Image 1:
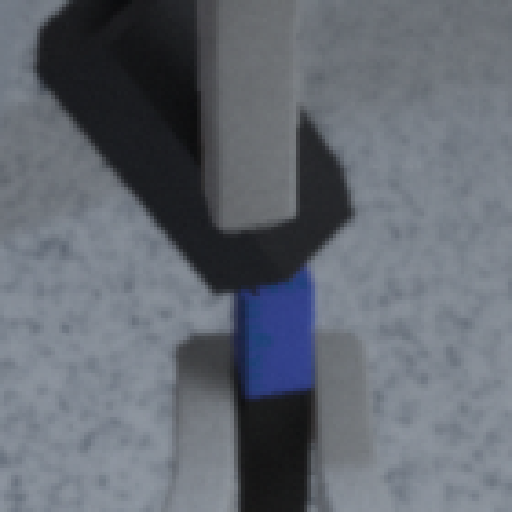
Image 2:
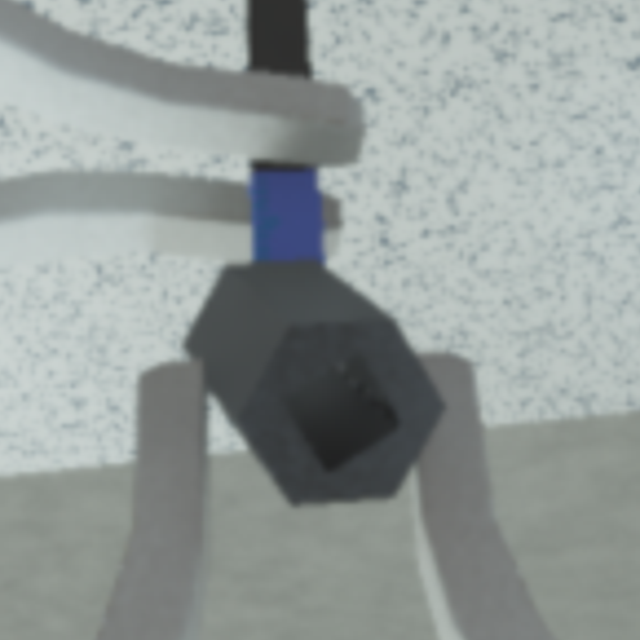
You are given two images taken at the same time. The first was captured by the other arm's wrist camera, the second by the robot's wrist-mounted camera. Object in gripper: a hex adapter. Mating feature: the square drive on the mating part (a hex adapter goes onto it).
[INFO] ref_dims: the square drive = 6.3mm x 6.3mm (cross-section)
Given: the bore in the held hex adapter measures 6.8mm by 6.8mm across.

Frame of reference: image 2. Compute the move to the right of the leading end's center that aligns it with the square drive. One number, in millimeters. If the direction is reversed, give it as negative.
1.8
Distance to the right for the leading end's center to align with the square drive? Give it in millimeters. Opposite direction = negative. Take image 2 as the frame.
1.8
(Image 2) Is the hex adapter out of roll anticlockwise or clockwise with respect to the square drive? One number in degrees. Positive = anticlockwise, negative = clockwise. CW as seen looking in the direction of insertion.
25
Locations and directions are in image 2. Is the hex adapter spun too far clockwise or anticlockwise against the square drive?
anticlockwise
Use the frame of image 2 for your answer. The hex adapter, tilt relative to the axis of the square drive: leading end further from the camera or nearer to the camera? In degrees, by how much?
31° further
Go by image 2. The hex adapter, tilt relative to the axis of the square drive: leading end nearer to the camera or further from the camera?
Further
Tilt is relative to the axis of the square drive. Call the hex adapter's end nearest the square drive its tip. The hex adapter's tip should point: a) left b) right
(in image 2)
b
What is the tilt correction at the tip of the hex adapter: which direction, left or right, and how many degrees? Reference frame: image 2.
Right, 12°
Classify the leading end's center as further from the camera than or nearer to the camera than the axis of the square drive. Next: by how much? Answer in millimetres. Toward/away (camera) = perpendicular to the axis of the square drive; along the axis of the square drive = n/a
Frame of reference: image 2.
0.4 mm further
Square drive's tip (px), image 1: [271, 268]
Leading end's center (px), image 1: [281, 233]
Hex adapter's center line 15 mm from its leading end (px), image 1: [181, 100]
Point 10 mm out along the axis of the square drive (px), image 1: [271, 177]
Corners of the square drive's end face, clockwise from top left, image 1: [229, 249], [299, 240], [315, 287], [243, 297]
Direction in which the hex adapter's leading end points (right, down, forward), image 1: [0.55, 0.66, 0.52]
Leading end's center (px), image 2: [271, 339]
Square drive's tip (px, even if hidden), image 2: [290, 291]
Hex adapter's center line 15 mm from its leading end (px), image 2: [311, 381]
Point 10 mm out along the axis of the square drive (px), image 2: [294, 372]
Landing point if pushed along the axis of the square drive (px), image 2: [269, 295]
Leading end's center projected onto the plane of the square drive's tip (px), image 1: [281, 281]
